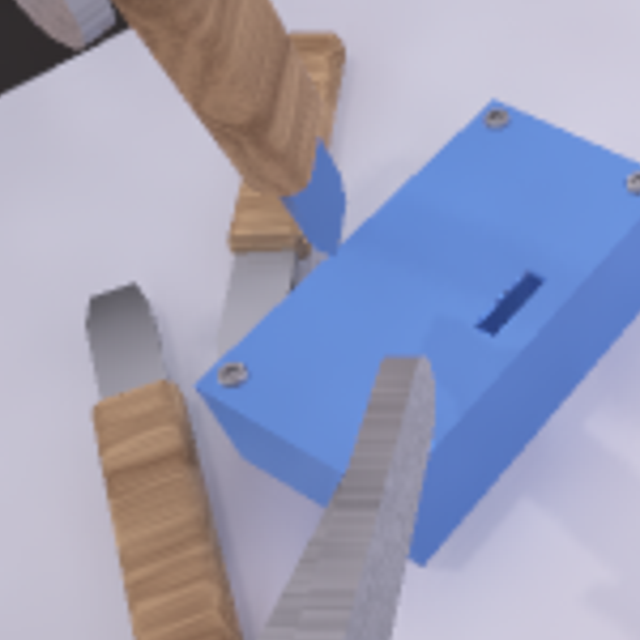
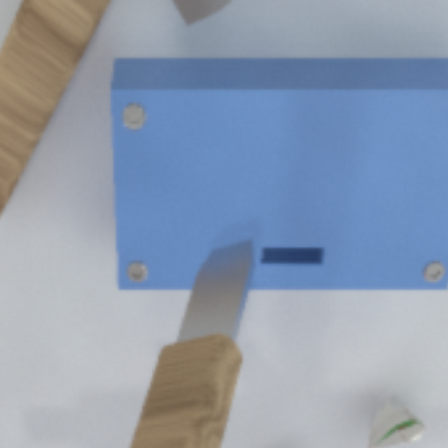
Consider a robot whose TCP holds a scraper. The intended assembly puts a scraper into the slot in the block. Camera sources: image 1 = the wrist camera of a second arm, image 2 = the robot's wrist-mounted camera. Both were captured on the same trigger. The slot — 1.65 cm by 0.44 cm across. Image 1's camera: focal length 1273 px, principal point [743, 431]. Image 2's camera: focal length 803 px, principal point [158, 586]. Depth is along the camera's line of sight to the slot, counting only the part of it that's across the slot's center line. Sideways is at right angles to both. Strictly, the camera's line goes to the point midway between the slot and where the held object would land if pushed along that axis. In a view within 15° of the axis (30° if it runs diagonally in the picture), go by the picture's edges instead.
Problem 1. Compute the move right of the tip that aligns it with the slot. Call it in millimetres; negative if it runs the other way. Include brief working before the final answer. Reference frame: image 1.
Tip at [339, 229], slot at [510, 302]
Gap along the axis ≈ 30.0 mm
Pushed straight in, it lands at [384, 334]
Its miss has a component of 129.5 px left
Scale that way ≈ 5.15 px/mm
Offset = 129.5 / 5.15 = 25.1 mm
So: 25.1
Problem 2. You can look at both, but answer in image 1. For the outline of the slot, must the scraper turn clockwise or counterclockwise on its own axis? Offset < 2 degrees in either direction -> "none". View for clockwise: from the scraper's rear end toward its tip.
clockwise
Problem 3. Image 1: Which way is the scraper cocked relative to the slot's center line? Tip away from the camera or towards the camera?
away
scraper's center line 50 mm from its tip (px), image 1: [252, 89]
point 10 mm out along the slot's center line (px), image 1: [500, 268]
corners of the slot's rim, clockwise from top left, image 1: [527, 270], [544, 279], [493, 334], [475, 325]
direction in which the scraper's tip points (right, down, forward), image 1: [-0.07, 0.24, 0.97]
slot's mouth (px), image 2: [292, 256]
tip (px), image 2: [232, 246]
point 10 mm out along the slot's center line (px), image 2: [296, 273]
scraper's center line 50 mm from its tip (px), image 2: [184, 412]
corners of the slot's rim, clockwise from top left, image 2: [262, 248], [323, 248], [321, 264], [261, 264]
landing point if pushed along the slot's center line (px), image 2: [224, 194]
